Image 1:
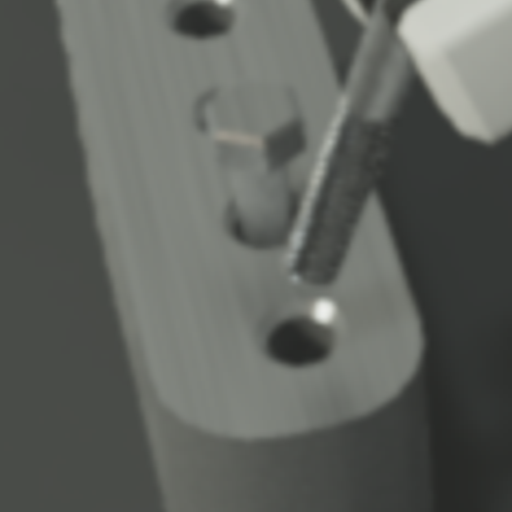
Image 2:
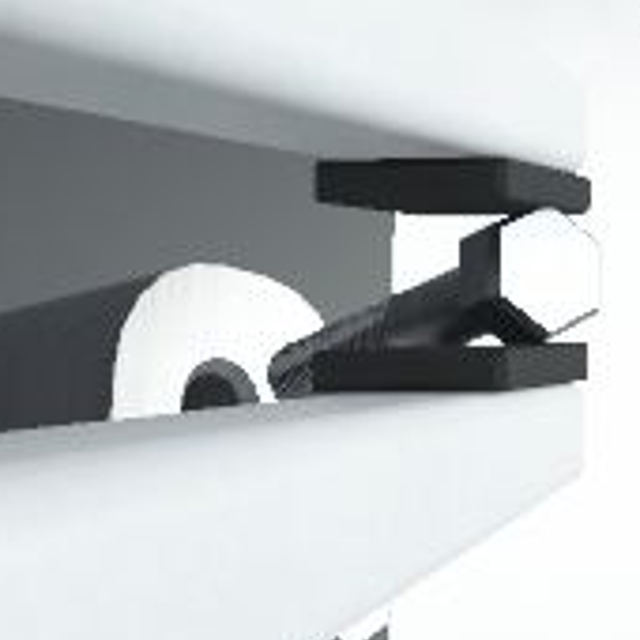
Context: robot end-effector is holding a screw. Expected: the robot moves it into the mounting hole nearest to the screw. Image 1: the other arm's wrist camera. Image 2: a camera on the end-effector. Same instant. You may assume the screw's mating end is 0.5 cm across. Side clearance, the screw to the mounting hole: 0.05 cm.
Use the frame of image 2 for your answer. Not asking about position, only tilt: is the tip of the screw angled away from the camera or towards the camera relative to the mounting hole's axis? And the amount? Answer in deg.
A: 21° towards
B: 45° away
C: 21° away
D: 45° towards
C
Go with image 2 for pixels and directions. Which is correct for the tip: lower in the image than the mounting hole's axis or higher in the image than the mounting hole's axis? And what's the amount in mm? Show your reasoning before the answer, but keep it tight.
Tip at (297, 376), mounting hole at (222, 410)
Gap along the axis ≈ 8.3 mm
Pushed straight in, it lands at (211, 394)
Its miss has a component of 17.5 px up in the image
Scale that way ≈ 13.44 px/mm
Offset = 17.5 / 13.44 = 1.3 mm
Answer: 1.3 mm higher
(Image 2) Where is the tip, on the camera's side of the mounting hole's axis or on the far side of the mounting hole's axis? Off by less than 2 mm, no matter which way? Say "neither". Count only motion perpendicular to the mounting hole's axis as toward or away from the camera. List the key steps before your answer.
Image 2: tip at (297, 376), mounting hole at (222, 410)
Image 1: tip at (308, 270), mounting hole at (301, 333)
Let g be the gap along the axis, d the offset away from image 2's camera, and s the offset downward in image 2
s ≈ -1.3 mm
In image 2 it looks 5.4 mm out along the axis: 0.71 g + 0.7 d = 5.4
In image 1 it looks 5.1 mm out along the axis: 0.7 g - 0.3 d + 0.65 s = 5.1
Solving: g = 8.2 mm, d = -0.6 mm
Answer: neither
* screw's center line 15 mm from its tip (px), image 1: (361, 129)
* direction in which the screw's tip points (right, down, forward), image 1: [-0.30, 0.72, 0.62]
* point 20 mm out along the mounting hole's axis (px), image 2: (435, 365)
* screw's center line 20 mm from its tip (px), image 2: (434, 317)
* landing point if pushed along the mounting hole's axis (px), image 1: (316, 338)
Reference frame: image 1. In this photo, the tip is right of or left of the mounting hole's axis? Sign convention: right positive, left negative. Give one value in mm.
1.2
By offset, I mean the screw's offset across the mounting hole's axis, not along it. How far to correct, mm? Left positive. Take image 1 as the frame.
1.2 mm
